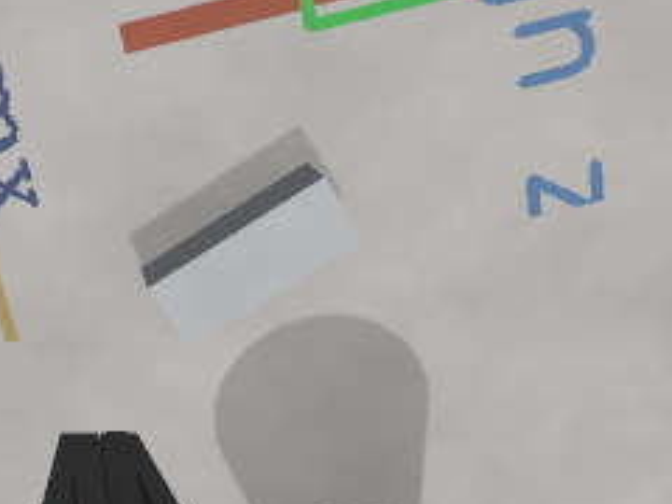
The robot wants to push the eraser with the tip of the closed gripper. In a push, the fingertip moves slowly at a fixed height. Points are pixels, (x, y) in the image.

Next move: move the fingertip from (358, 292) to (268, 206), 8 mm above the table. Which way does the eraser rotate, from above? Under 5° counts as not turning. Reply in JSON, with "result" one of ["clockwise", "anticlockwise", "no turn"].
{"result": "anticlockwise"}
